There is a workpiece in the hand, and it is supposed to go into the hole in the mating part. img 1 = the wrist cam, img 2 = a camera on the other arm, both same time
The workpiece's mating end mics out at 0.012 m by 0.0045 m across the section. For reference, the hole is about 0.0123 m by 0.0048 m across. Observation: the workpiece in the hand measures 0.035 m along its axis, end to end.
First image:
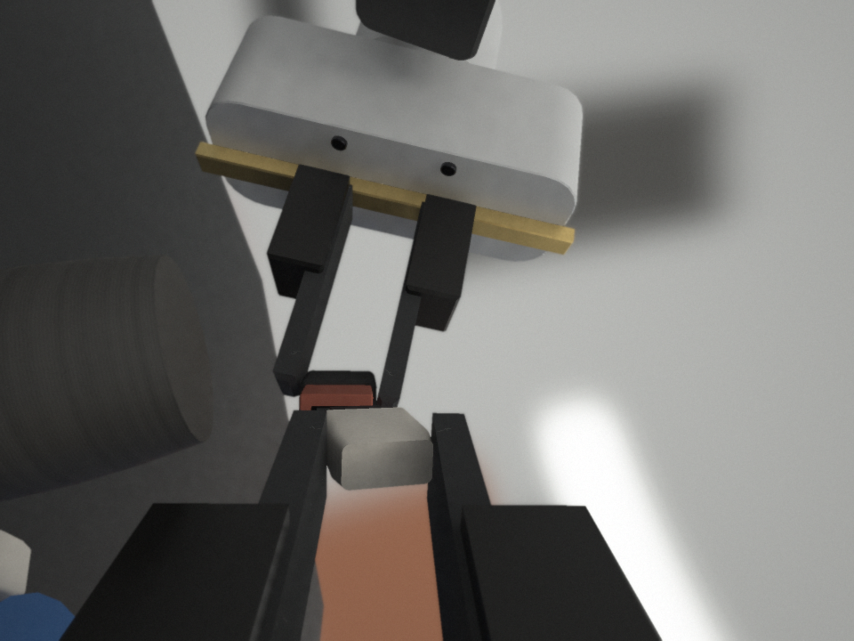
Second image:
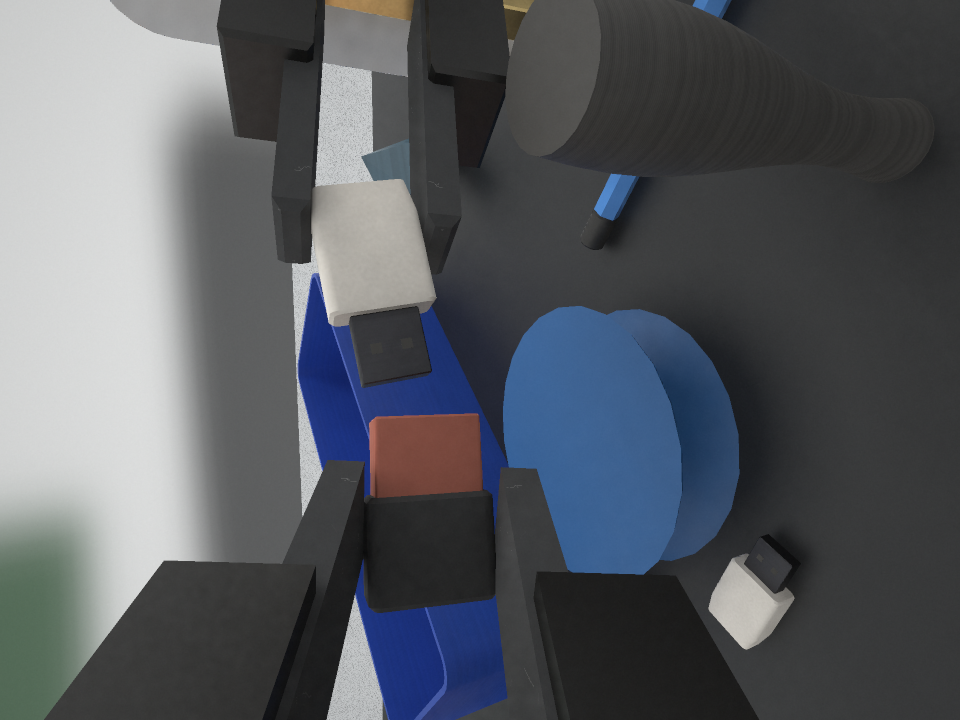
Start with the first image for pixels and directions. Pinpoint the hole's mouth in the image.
[336, 415]
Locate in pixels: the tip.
[354, 415]
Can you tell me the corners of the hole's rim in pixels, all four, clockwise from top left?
[311, 405], [361, 405], [360, 424], [310, 424]
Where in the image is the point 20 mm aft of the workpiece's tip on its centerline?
[371, 439]
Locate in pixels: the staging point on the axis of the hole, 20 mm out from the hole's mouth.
[332, 437]
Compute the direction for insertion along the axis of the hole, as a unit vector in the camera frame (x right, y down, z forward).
[-0.13, -0.06, 0.99]
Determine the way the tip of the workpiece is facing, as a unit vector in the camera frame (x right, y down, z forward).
[-0.30, -0.07, 0.95]
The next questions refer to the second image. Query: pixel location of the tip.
[397, 380]
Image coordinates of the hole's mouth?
[423, 417]
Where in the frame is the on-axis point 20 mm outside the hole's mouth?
[419, 306]
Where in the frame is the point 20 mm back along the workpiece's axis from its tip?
[374, 270]
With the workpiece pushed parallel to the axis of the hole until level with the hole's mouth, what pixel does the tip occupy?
[398, 417]
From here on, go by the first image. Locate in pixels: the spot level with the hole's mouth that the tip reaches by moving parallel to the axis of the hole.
[354, 408]
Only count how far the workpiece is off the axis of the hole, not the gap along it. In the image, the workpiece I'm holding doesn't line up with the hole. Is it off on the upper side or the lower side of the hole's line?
upper
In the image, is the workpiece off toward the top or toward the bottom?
Top
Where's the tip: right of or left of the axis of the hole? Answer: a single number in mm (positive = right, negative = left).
5
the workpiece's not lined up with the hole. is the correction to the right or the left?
to the left
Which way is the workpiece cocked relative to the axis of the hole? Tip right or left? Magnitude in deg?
10° left
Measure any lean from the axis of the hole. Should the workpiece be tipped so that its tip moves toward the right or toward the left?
Its tip should move toward the right.
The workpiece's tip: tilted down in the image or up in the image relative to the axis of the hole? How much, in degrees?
1° up
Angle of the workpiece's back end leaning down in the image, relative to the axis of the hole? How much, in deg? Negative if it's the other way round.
1
